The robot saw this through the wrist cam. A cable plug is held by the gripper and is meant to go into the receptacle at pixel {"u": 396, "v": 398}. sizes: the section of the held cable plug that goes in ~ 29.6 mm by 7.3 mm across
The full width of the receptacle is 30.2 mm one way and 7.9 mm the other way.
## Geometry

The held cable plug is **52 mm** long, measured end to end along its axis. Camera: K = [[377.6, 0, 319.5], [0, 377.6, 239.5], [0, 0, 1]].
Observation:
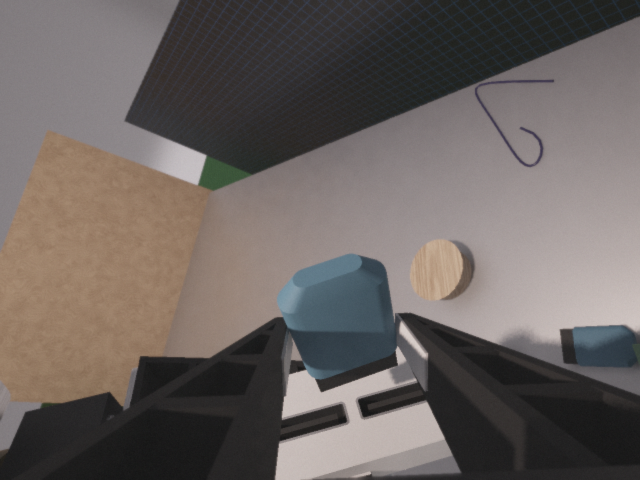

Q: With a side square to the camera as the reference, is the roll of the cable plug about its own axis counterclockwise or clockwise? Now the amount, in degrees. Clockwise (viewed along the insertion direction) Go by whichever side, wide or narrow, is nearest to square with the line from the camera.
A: Counterclockwise, 3°
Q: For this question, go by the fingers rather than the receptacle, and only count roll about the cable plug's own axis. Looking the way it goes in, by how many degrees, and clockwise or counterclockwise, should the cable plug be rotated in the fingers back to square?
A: It should be rotated 12° clockwise back to square.
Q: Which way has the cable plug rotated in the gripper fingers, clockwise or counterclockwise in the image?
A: Counterclockwise
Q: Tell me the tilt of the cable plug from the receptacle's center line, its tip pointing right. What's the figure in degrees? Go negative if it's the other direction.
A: 5
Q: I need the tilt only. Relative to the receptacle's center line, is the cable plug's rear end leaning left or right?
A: Left
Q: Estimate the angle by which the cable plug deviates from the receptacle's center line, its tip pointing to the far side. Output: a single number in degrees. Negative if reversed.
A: 1
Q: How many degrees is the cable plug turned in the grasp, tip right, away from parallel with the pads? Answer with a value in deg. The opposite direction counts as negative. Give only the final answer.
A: 12
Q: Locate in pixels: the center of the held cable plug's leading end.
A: (356, 370)
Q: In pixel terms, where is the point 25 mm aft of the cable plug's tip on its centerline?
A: (344, 328)
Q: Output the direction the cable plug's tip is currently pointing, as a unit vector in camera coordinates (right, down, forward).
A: [0.22, 0.76, 0.61]
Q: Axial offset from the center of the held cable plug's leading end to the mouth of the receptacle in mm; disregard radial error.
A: 20 mm
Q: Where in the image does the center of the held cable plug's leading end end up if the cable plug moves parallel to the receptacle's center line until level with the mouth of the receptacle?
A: (360, 399)
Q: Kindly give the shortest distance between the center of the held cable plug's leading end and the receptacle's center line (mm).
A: 14 mm
